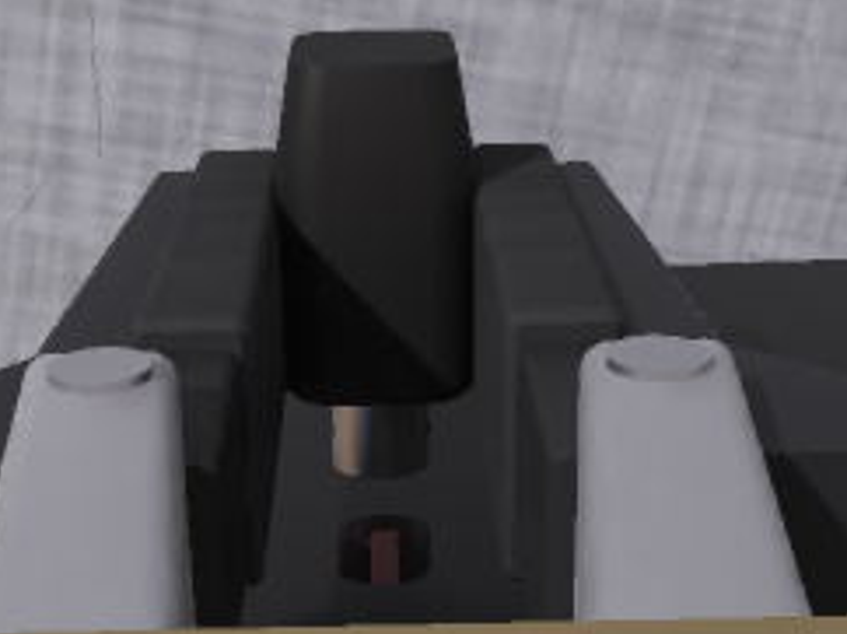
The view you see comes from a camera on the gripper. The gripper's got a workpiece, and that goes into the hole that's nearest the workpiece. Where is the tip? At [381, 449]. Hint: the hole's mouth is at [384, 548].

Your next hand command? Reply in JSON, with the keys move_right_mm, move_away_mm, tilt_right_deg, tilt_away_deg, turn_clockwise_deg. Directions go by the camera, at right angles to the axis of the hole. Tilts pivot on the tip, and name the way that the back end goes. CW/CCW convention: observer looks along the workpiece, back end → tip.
{"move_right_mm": 0.0, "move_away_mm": 0.0, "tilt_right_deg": -1, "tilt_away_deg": 0, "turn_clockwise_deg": 0}
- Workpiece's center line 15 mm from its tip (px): [376, 249]
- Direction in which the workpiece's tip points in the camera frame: [0.02, 0.92, 0.39]
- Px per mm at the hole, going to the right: 13.5
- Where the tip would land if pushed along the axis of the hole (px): [384, 548]
